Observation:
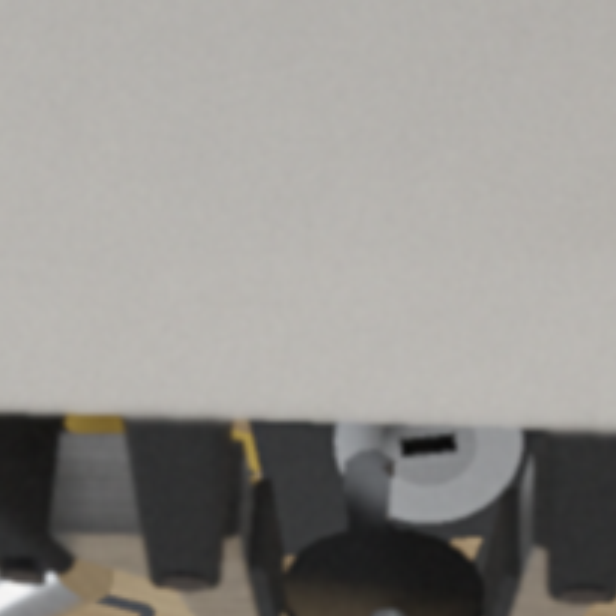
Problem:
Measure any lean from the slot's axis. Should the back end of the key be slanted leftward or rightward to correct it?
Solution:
It should be slanted leftward.
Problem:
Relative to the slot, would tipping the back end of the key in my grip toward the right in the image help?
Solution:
No
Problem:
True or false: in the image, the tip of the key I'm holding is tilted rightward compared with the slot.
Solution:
False
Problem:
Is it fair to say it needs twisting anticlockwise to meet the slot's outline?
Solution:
Yes
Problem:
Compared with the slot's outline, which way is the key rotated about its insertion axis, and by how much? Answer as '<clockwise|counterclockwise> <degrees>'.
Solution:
clockwise 9
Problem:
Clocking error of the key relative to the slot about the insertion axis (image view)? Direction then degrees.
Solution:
CW 9 deg
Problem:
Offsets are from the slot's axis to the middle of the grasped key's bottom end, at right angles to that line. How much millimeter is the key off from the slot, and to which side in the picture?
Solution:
8 mm to the left
